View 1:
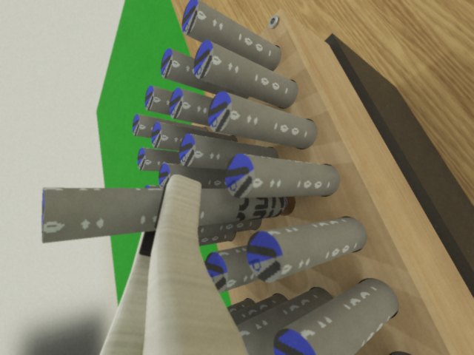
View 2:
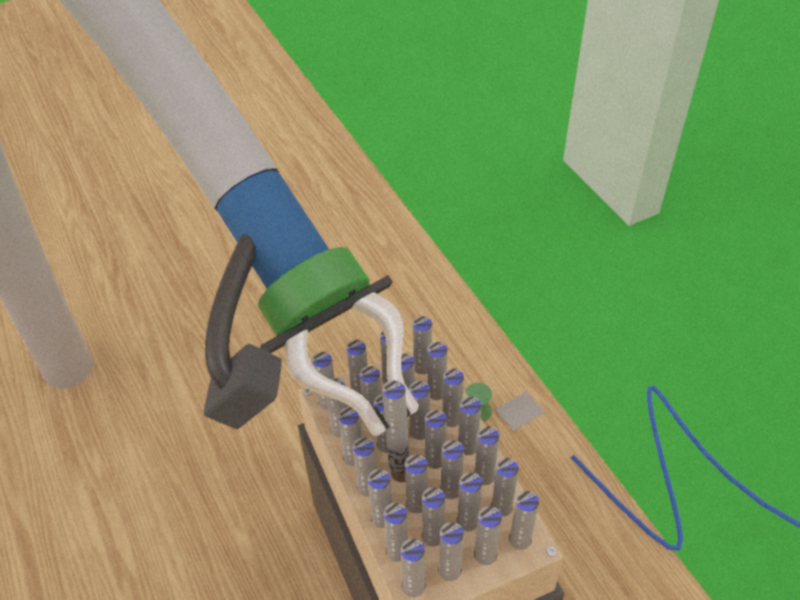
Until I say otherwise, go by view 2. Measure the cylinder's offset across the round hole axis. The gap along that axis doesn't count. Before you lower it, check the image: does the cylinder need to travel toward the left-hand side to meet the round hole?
No

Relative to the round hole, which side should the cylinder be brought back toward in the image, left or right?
Right
